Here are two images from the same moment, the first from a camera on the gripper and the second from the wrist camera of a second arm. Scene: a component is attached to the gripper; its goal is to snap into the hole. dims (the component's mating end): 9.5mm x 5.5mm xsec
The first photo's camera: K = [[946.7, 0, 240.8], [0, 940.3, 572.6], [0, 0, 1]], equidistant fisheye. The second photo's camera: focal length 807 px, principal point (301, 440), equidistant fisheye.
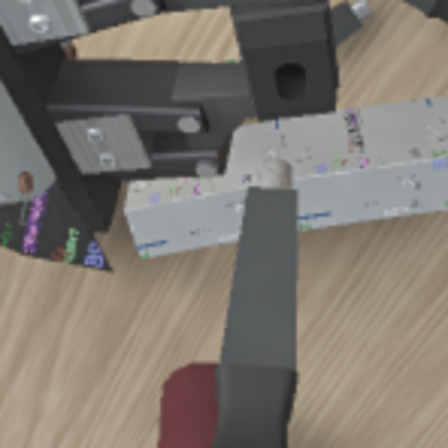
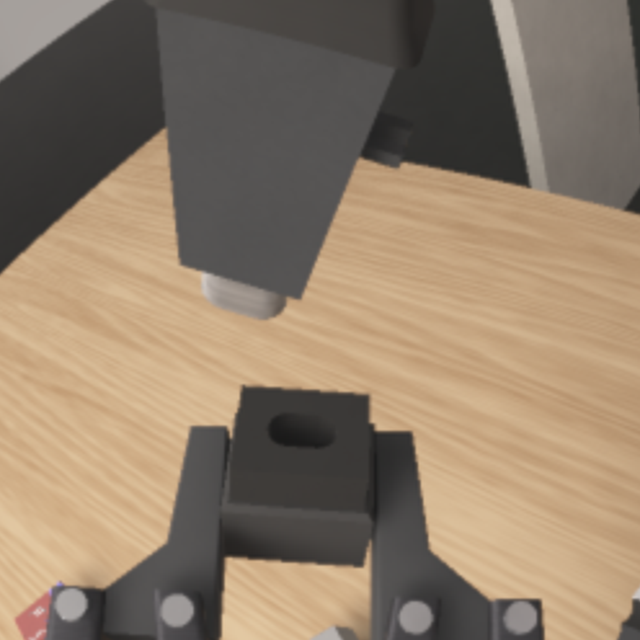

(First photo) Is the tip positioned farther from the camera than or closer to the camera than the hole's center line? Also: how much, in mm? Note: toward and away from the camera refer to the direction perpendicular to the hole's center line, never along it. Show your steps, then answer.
The first photo: tip at (274, 173), hole at (291, 82)
The second photo: tip at (244, 295), hole at (302, 430)
Let g be the gap along the axis, d the offset away from the first photo's camera, and s the offset to the right in the first photo
s ≈ -4.3 mm
In the first photo it looks 14.6 mm out along the axis: 0.67 g + 0.74 d + 0.01 s = 14.6
In the second photo it looks -7.0 mm across the axis (right is positive): 1.0 d + 0.09 s = -7.0
Solving: g = 29.2 mm, d = -6.6 mm
Answer: closer, 6.6 mm

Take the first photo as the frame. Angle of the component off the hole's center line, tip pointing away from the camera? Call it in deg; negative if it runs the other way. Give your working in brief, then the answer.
Tip at (274, 173)
30 mm back along its center line: (260, 341)
If it were straight, that would be at (287, 327)
The difference has a component of 16.1 px farther from the camera
At about 3.71 px/mm, that's 16.1 / 3.71 = 4.3 mm
Its tail end leans asin(4.3 / 30) = 8° that way, so its tip points closer to the camera
Answer: -8

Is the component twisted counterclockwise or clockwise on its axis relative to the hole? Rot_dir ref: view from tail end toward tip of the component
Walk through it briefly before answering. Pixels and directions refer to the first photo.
Across its tip, its midline runs from (258, 172) to (291, 175)
Matched to the hole, that would run from (258, 173) to (291, 173)
So it's rolled about 10° clockwise
Answer: clockwise

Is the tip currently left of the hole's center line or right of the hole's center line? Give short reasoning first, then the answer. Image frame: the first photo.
Tip at (274, 173), hole at (291, 82)
Gap along the axis ≈ 29.3 mm
Pushed straight in, it lands at (264, 58)
Its miss has a component of 24.0 px left
Scale that way ≈ 5.59 px/mm
Offset = 24.0 / 5.59 = 4.3 mm
Answer: left
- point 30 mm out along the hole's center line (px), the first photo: (304, 201)
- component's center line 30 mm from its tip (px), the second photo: (279, 77)
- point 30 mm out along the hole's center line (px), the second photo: (309, 270)
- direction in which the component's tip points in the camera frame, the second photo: [-0.15, 0.44, 0.89]
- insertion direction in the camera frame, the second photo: [-0.02, 0.58, 0.81]
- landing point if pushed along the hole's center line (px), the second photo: (250, 449)

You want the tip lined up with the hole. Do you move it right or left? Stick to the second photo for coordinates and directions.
right

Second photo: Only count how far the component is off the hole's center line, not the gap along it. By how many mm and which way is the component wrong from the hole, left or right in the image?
7.2 mm left
